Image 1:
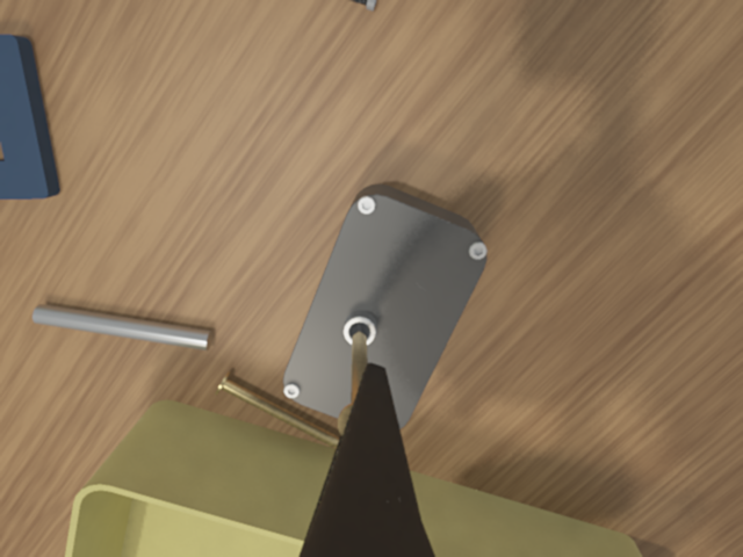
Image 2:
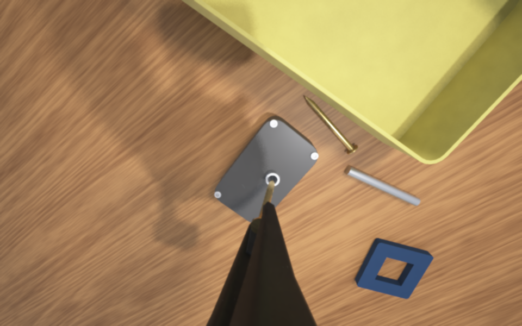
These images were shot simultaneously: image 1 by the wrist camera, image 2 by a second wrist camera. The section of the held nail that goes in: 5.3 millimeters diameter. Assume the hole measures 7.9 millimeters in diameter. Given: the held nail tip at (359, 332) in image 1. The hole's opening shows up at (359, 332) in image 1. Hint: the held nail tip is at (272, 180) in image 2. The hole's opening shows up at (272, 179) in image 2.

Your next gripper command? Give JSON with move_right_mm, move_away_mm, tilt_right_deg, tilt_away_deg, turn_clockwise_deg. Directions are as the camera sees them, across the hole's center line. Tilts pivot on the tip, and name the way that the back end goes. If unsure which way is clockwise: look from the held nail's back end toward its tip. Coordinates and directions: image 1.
{"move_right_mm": 0.1, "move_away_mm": 0.2, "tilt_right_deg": -4, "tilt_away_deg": 4, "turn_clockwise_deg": 0}
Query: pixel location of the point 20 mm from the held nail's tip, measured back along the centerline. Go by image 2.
(269, 190)
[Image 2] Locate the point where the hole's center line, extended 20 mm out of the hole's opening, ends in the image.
(272, 189)
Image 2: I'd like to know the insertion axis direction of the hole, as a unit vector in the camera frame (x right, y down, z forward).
[0.05, -0.31, 0.95]
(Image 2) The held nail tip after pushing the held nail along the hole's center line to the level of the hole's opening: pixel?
(272, 180)
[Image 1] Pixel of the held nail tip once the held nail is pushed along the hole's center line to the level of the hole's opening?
(359, 331)
